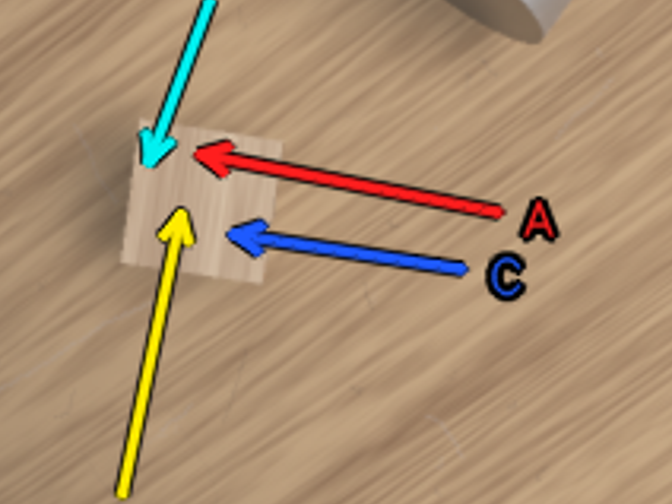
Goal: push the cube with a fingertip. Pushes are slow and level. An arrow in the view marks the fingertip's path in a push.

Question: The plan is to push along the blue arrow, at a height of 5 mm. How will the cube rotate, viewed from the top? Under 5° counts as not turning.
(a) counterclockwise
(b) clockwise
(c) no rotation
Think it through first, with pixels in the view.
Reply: The push goes from [461, 269] to [234, 234].
In the view, it goes mostly left.
The center of mass is at [206, 203].
The push's line passes below the center of mass.
Pushing left, below the center of mass, turns it clockwise.
Answer: b
